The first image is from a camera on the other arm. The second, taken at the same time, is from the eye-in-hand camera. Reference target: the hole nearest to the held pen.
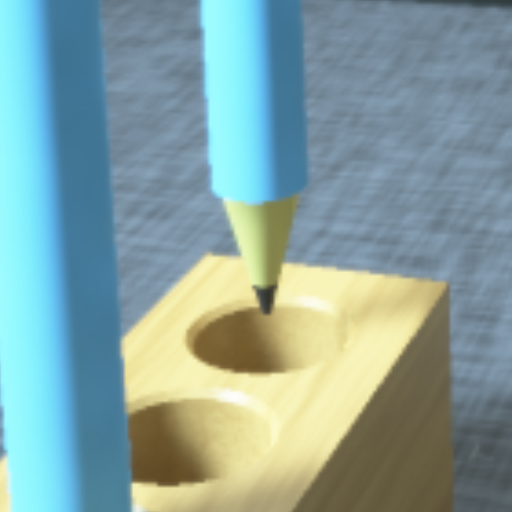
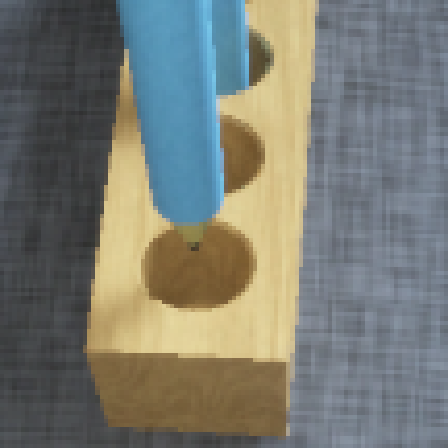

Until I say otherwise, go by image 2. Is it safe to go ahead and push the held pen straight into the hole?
Yes. It's lined up and straight, so guide it straight in.
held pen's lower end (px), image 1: [266, 312]
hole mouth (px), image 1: [270, 332]
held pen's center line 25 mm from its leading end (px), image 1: [255, 72]
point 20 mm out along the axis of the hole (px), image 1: [262, 144]
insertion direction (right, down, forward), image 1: [0.02, 0.97, 0.24]
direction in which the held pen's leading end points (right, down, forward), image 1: [0.02, 0.97, 0.23]
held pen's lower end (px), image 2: [194, 248]
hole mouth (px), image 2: [195, 263]
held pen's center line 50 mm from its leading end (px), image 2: [166, 25]
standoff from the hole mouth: 2.8 mm
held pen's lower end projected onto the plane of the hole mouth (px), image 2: [195, 258]
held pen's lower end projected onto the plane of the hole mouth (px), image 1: [267, 337]
